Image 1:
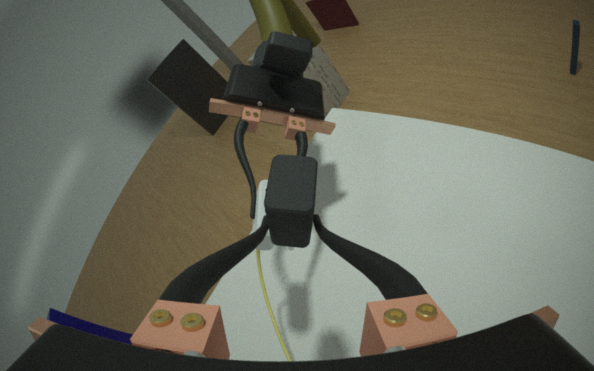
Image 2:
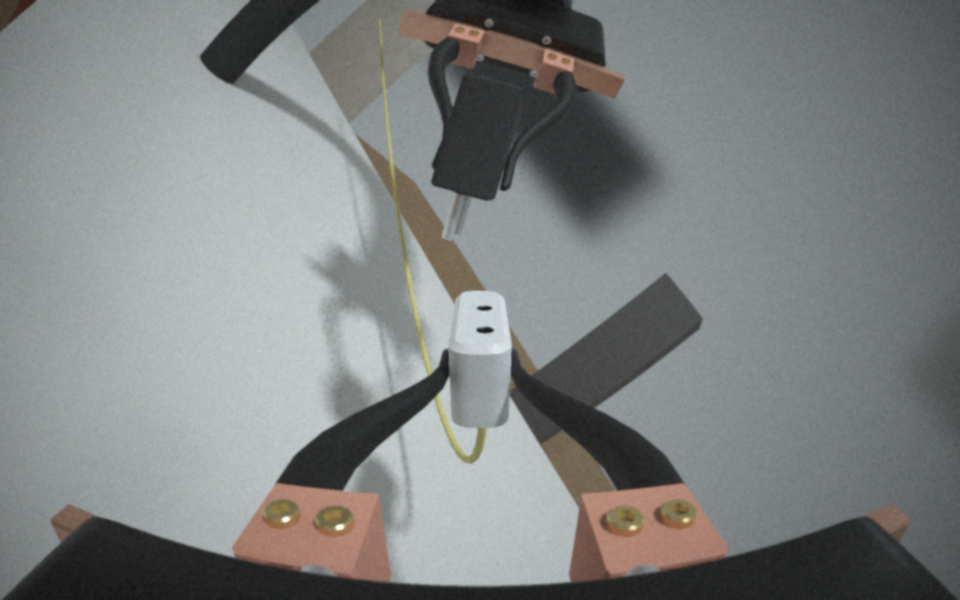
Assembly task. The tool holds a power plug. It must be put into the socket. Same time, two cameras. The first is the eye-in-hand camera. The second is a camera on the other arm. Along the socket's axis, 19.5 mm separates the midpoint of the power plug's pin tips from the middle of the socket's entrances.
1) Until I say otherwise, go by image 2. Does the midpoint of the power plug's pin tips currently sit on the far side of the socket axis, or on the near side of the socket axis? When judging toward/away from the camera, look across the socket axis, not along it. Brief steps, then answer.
Image 2: tip at (451, 236), socket at (484, 318)
Image 1: tip at (292, 234), socket at (268, 200)
Let g be the gap along the axis, d the offset away from image 2's camera, and s the offset to the right in image 2
s ≈ -11.6 mm
In image 2 it looks 32.1 mm out along the axis: 0.93 g + 0.37 d + 0.02 s = 32.1
In image 1 it looks -15.3 mm out along the axis: 0.59 g - 0.77 d - 0.24 s = -15.3
Solving: g = 19.5 mm, d = 38.4 mm
So: far side
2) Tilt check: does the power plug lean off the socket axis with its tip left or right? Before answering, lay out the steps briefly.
Tip at (451, 236)
50 mm back along its center line: (487, 115)
If it were straight, that would be at (450, 109)
The difference has a component of 37.4 px right
At about 2.62 px/mm, that's 37.4 / 2.62 = 14.3 mm
Its tail end leans asin(14.3 / 50) = 17° that way, so its tip points left
So: left
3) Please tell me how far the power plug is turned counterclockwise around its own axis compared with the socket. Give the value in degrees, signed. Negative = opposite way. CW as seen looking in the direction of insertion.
-7
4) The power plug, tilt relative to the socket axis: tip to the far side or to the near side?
near side
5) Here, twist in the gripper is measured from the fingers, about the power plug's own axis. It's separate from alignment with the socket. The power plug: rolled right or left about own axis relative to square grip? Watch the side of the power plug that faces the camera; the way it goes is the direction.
left
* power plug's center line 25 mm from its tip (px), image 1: (292, 216)
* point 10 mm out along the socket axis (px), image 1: (271, 193)
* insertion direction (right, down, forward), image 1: [-0.29, 0.59, 0.75]
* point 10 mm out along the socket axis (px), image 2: (484, 289)
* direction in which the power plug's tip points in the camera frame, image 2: [-0.28, 0.92, 0.26]
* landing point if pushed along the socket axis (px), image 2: (452, 283)
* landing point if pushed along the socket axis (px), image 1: (285, 246)
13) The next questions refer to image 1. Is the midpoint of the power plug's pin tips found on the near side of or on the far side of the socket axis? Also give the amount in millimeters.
30.5 mm to the near side
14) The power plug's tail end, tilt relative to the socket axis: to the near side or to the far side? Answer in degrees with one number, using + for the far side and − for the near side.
-10
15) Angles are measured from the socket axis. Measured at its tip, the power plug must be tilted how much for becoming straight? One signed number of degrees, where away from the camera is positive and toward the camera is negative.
-10°
